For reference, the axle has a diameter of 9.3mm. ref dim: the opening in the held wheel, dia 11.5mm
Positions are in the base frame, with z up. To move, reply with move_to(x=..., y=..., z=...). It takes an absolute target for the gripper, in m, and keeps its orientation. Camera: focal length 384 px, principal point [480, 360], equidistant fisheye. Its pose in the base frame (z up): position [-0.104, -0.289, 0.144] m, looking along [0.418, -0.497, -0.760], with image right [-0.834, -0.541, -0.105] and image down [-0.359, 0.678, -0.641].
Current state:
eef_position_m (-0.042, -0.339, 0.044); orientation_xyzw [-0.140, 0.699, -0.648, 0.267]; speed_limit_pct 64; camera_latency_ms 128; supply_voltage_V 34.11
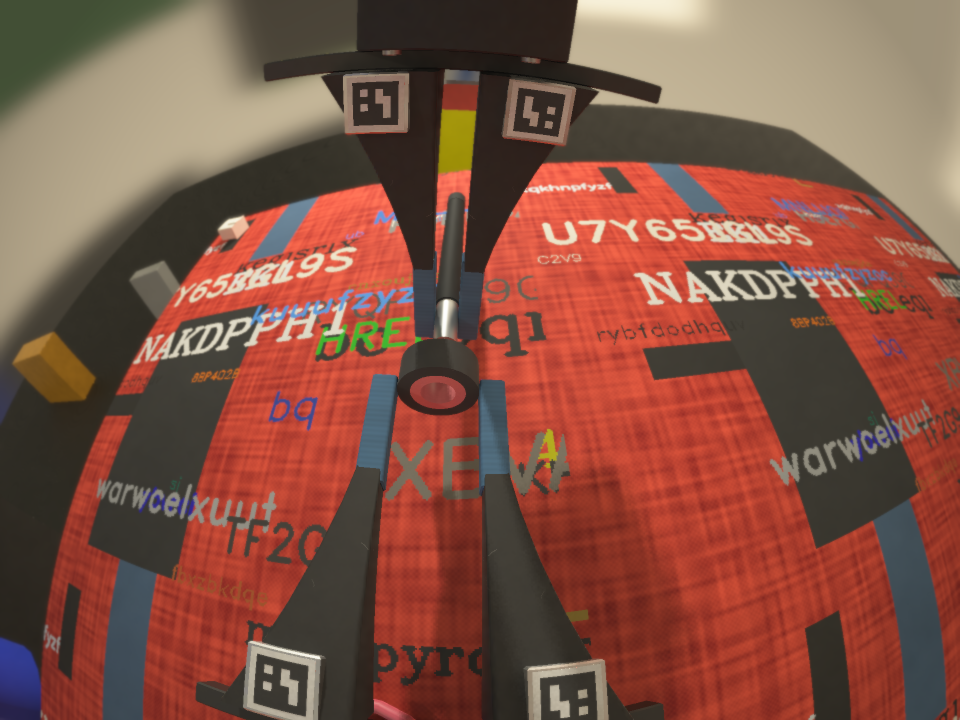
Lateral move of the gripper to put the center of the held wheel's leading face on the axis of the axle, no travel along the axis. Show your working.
Now at (-0.042, -0.339, 0.044)
Move by (0.000, 0.000, -0.003)
x: -0.042 + 0.000 = -0.042
y: -0.339 + 0.000 = -0.339
z: 0.044 - 0.003 = 0.041
Answer: move_to(x=-0.042, y=-0.339, z=0.041)
